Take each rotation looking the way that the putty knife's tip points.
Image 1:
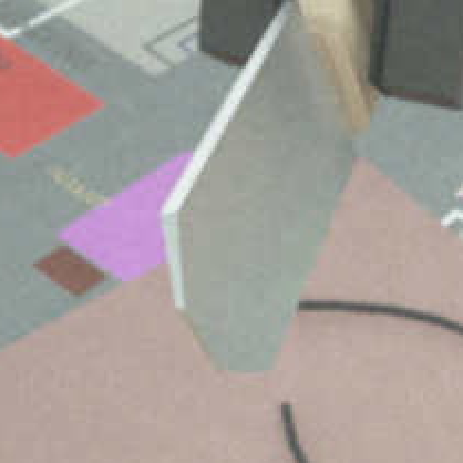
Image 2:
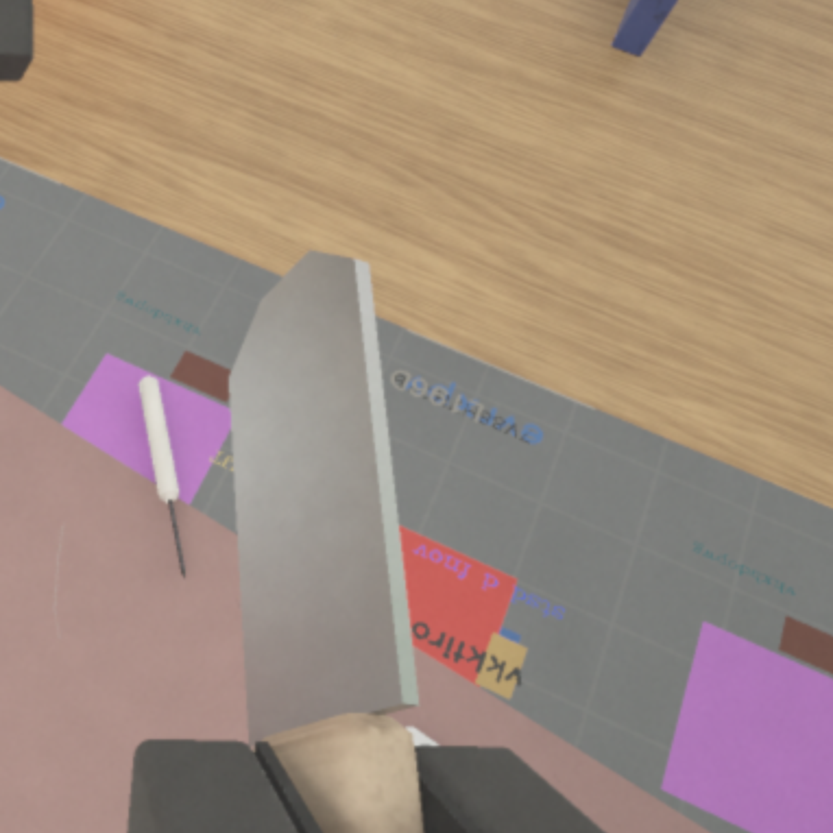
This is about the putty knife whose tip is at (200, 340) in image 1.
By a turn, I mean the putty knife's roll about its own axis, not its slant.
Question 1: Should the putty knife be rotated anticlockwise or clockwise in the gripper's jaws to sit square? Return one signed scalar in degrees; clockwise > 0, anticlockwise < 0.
-19
